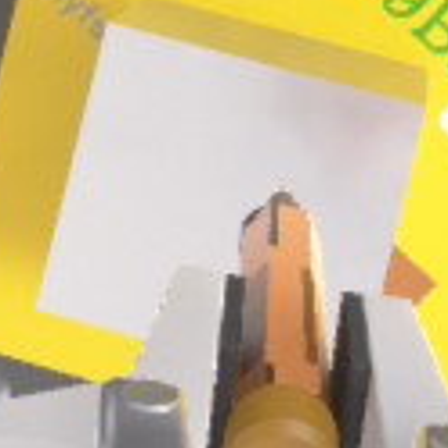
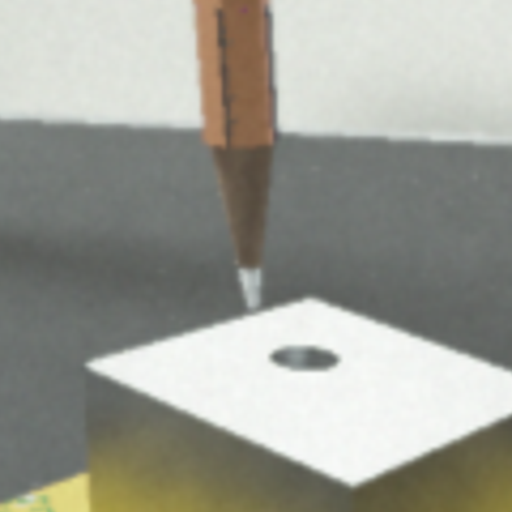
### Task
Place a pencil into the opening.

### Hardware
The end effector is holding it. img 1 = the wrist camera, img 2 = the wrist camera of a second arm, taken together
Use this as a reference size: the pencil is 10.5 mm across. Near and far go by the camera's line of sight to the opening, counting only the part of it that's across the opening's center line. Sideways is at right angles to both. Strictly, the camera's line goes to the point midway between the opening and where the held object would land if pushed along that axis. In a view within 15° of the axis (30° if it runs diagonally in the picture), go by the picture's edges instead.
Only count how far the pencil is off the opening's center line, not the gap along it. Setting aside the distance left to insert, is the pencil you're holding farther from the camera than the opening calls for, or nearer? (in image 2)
Nearer

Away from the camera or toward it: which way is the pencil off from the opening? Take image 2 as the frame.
toward

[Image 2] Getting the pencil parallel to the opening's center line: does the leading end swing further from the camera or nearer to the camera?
further

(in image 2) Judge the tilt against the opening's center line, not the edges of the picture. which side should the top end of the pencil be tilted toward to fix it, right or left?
right

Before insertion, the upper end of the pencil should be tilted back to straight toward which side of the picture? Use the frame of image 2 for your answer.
Right

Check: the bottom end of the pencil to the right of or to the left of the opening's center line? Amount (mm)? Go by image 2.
7.9 mm left

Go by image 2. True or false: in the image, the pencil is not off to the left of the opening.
False

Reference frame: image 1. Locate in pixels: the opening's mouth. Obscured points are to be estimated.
(272,240)

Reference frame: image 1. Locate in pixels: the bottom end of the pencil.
(282,188)

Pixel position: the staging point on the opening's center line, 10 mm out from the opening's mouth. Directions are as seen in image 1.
(264,261)

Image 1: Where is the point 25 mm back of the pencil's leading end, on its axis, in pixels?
(281,242)

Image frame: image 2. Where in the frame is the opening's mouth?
(305,358)

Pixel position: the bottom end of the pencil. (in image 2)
(252,308)

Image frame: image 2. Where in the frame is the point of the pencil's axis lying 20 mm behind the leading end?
(243,168)

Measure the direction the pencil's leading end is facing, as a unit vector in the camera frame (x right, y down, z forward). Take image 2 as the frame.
[-0.02, 0.92, 0.39]

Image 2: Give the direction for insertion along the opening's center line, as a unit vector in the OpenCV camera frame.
[-0.12, 0.90, 0.43]

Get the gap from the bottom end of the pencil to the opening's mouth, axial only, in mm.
10.7

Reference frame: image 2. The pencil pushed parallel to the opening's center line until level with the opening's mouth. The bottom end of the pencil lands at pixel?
(251,376)

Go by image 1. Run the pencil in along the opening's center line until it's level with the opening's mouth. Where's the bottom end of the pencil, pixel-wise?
(289,170)
